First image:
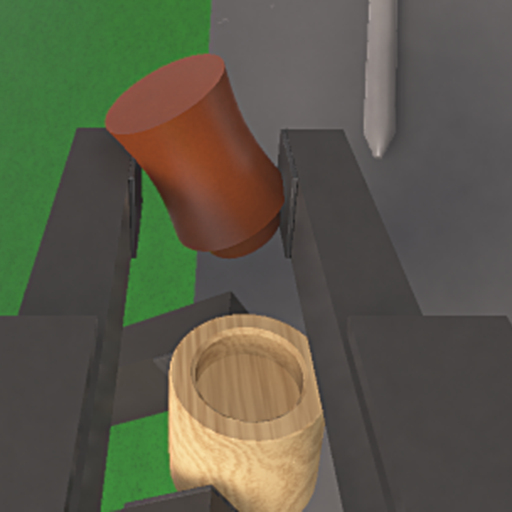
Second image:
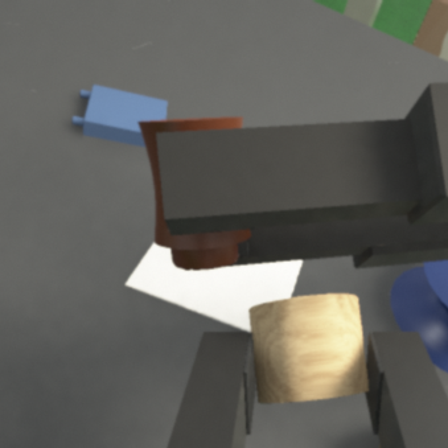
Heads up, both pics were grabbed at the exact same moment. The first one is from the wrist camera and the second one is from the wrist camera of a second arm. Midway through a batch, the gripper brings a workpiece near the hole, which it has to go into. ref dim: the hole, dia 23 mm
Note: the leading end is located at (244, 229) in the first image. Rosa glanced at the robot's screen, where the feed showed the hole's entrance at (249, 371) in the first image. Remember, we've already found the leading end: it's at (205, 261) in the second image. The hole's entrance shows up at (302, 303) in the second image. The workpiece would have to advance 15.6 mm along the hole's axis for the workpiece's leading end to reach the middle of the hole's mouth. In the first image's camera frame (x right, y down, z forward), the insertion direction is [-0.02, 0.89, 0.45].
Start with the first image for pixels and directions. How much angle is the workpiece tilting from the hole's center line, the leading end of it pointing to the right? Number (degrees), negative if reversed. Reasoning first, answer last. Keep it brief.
Leading end at (244, 229)
30 mm back along its center line: (186, 131)
If it were straight, that would be at (250, 118)
The difference has a component of 62.5 px to the left
At about 4.56 px/mm, that's 62.5 / 4.56 = 13.7 mm
Its tail end leans asin(13.7 / 30) = 27° that way, so its leading end points to the right
Answer: 27
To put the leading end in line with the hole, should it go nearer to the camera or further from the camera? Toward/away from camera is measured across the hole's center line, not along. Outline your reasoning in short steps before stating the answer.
The first image: leading end at (244, 229), hole at (249, 371)
The second image: leading end at (205, 261), hole at (302, 303)
Let g be the gap along the axis, d the offset away from the first image's camera, and s the offset to the right in the first image
s ≈ -3.2 mm
In the first image it looks 31.4 mm out along the axis: 0.67 g + 0.75 d + 0.01 s = 31.4
In the second image it looks 16.0 mm out along the axis: 0.99 g - 0.12 s = 16.0
Solving: g = 15.8 mm, d = 27.8 mm
Answer: nearer
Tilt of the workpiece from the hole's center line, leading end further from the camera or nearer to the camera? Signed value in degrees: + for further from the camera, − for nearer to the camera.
4
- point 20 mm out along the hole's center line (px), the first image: (254, 299)
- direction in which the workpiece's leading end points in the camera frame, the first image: [0.44, 0.79, 0.41]
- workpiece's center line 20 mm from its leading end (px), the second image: (198, 195)
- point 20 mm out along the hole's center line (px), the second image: (295, 240)
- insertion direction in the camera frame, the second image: [0.11, 0.99, -0.10]
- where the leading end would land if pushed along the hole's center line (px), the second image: (210, 312)
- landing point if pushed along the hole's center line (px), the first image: (241, 279)
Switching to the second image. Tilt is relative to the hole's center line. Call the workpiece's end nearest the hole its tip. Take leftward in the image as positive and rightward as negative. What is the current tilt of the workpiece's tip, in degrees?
2°
